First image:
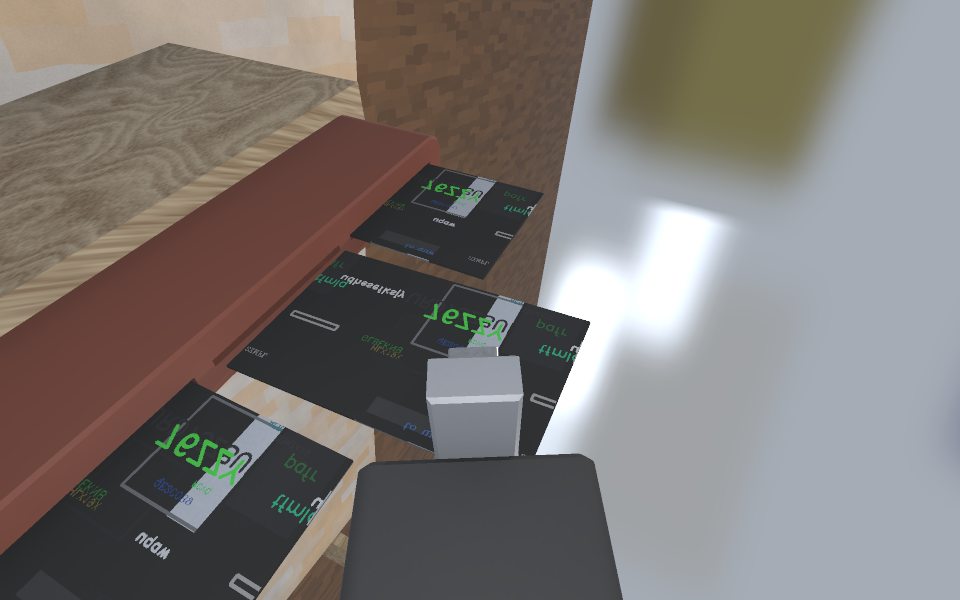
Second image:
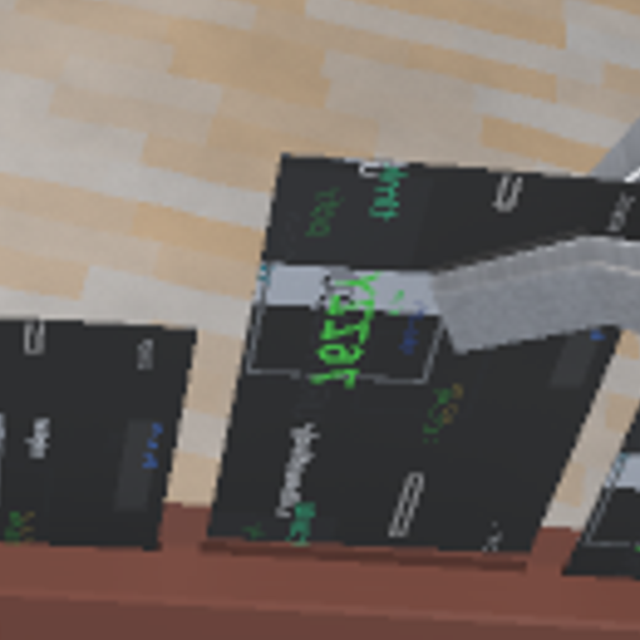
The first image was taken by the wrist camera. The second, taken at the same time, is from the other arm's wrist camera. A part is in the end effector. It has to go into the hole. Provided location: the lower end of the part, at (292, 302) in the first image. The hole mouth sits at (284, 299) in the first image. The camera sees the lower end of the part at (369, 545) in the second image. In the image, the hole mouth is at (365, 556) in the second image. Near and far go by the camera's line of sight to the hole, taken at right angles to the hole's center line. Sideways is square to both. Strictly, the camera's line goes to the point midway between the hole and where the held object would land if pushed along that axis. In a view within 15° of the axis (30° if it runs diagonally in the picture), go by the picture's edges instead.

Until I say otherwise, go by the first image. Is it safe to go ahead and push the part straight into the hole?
Yes. It's lined up and straight, so slide it straight in.
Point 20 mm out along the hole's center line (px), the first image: (336, 319)
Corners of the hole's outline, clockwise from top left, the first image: (212, 360), (338, 244), (340, 250), (215, 366)
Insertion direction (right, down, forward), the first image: [-0.90, -0.31, 0.30]
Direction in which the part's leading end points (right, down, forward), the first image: [-0.91, -0.27, 0.31]
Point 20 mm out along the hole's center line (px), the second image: (390, 481)
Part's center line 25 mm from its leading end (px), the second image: (399, 452)
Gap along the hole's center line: 3.3 mm
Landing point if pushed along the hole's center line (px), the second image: (365, 556)
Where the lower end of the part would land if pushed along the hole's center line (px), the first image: (283, 299)
